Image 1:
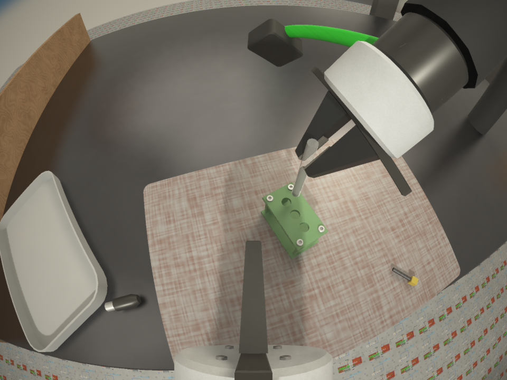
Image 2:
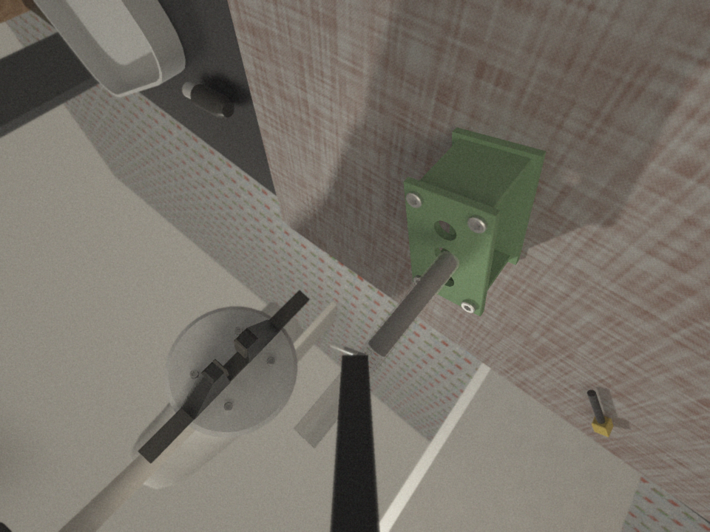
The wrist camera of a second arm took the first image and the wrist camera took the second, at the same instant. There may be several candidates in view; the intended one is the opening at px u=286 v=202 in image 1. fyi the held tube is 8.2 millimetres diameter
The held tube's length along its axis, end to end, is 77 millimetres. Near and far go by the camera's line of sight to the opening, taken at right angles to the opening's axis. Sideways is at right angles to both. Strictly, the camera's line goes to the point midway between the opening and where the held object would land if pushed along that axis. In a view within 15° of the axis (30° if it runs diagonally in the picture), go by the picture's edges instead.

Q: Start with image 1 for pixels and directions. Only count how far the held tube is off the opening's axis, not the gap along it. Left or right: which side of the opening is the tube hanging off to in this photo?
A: right

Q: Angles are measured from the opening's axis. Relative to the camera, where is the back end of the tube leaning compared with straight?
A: Toward the camera

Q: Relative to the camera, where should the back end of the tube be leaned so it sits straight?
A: Away from the camera

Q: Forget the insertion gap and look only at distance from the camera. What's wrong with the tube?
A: Too far from the camera.
